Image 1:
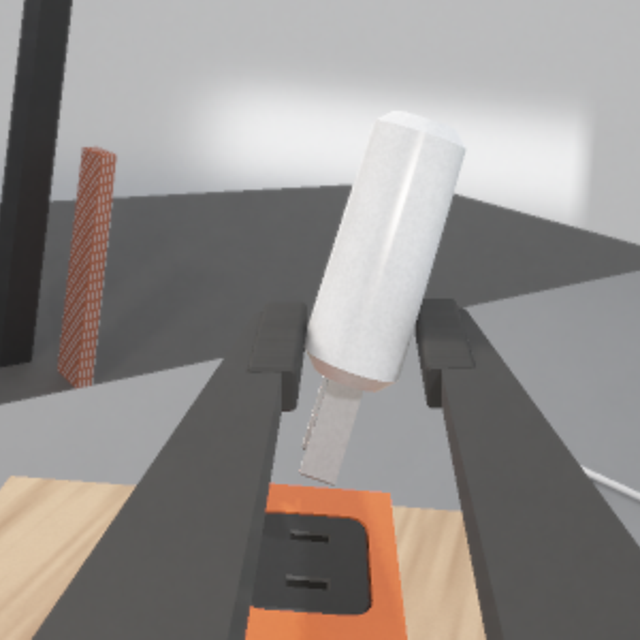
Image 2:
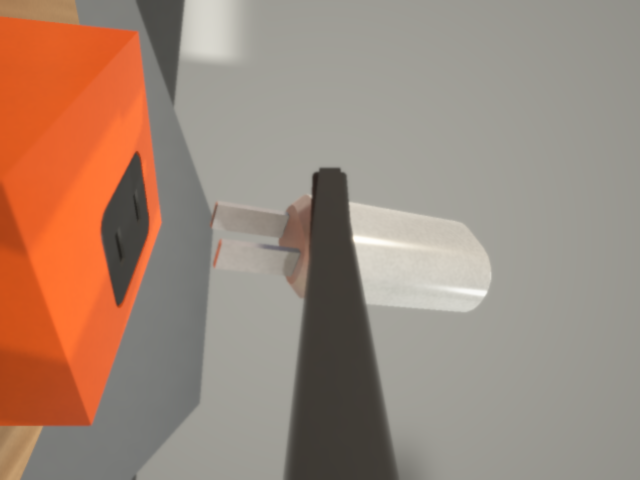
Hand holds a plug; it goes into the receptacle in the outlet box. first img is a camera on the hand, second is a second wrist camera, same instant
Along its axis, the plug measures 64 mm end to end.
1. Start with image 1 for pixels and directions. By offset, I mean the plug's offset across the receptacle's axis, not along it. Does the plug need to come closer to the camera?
No.
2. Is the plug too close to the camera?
Yes.
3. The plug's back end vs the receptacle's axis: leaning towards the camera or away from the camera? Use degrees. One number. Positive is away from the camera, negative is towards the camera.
9.5
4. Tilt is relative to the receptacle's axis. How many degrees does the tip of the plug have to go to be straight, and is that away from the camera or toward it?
9.5°, away from the camera
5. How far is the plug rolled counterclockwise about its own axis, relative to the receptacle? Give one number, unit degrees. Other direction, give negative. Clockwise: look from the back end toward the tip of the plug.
-1.2
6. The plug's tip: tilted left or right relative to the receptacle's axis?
Left
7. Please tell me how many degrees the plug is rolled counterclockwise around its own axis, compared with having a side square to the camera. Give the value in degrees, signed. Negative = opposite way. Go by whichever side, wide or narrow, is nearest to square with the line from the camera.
5.4
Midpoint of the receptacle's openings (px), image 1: (309, 558)
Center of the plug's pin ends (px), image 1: (317, 466)
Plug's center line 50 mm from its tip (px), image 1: (401, 190)
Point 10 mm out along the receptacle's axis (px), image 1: (314, 500)
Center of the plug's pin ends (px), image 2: (214, 233)
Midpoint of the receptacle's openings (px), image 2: (129, 226)
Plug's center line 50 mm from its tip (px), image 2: (421, 260)
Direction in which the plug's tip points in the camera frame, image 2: [-0.91, -0.13, -0.39]
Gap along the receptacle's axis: 16 mm
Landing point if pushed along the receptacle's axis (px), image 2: (128, 228)
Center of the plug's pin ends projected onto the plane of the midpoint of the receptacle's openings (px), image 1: (308, 560)
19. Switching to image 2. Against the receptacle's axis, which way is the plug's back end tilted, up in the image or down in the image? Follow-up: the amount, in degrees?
Down, 4.7°
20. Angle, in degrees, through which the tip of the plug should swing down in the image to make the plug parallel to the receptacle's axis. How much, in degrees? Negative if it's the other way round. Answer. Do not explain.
4.7
